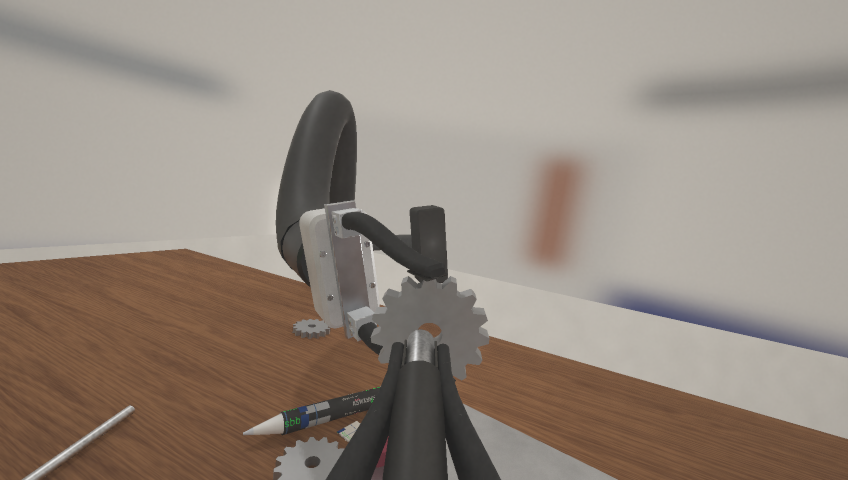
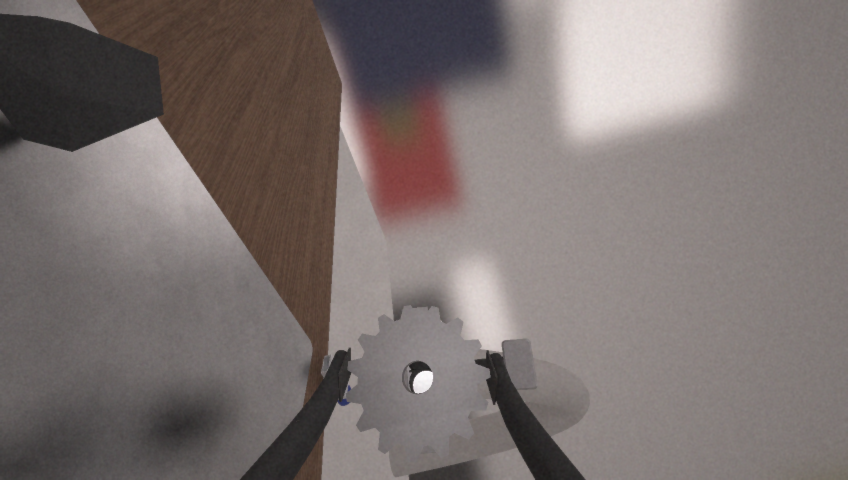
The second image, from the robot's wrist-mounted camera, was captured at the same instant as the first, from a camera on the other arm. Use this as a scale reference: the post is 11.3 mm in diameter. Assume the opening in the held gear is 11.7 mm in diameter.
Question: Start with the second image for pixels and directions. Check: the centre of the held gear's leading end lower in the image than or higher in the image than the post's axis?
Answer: Higher

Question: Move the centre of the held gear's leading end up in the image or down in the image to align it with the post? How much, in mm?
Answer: Down, 3.5 mm

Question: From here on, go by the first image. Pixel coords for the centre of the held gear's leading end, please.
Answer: [429, 334]

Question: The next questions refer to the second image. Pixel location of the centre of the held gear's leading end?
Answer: [418, 377]

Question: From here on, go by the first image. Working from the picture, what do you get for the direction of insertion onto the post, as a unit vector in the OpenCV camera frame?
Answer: [-0.01, 0.25, -0.97]

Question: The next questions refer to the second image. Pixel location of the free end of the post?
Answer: [426, 385]

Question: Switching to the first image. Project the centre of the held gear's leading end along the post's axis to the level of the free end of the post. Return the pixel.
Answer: [429, 348]

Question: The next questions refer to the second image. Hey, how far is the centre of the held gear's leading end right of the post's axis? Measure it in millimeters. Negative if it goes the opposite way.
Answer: -3.4

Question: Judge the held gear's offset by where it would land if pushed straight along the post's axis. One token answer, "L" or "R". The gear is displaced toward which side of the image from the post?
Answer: L

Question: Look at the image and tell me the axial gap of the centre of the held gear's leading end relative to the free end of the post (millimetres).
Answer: 11.0 mm

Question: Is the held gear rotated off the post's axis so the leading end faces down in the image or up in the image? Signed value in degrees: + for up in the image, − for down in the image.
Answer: -2

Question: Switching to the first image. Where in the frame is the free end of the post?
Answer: [420, 341]

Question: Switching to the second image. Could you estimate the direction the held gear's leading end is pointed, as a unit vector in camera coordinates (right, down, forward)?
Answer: [0.05, 0.37, 0.93]

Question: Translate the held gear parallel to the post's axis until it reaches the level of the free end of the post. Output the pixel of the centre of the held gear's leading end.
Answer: [418, 376]

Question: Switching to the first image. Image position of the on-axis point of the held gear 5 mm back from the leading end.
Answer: [429, 329]

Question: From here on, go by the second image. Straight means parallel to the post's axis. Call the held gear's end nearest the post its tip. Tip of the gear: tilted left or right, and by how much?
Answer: Right by 4°

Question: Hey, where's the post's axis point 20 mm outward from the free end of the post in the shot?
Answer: [427, 388]

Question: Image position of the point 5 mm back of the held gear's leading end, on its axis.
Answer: [417, 377]

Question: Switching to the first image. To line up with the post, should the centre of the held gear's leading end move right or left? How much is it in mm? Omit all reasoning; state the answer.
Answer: Left, 3.8 mm

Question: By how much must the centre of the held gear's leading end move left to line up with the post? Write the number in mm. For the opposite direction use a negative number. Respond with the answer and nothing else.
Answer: 3.8

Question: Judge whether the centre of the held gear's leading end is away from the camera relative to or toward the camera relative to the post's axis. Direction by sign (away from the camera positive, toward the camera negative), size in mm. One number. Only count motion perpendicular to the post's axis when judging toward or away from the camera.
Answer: 3.1

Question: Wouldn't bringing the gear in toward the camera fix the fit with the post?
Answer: Yes
